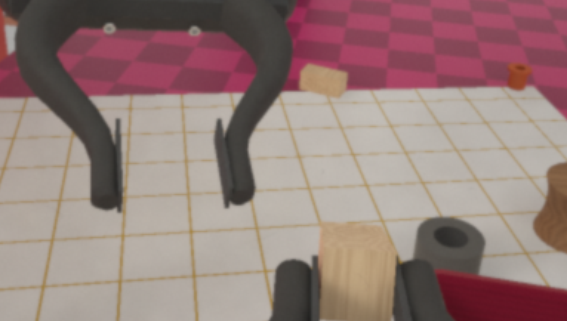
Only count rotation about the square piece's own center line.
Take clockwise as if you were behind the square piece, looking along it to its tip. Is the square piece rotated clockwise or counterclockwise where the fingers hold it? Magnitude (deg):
Clockwise, 4.1°
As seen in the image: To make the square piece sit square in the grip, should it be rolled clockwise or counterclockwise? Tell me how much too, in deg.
Counterclockwise, 4.1°
